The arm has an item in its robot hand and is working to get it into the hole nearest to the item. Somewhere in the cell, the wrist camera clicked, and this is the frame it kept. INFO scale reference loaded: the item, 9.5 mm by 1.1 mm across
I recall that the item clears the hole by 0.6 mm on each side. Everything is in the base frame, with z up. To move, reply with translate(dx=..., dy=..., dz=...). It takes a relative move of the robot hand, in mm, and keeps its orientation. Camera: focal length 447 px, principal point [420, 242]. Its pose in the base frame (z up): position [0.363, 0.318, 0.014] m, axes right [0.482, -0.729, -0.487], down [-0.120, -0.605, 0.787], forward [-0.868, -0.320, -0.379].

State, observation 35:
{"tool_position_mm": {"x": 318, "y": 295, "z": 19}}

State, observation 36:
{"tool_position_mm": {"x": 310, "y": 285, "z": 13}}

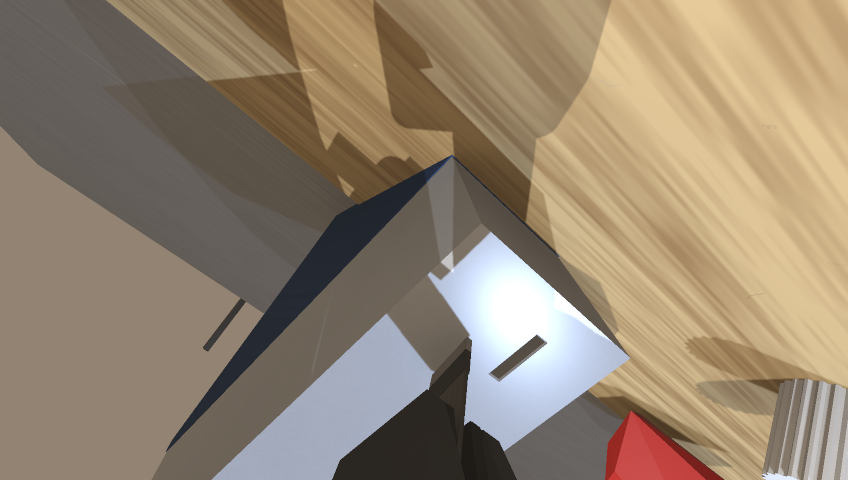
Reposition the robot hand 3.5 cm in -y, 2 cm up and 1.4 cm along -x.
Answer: translate(dx=-14, dy=-35, dz=20)
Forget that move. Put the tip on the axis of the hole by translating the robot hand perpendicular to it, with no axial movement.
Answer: translate(dx=5, dy=-9, dz=-5)
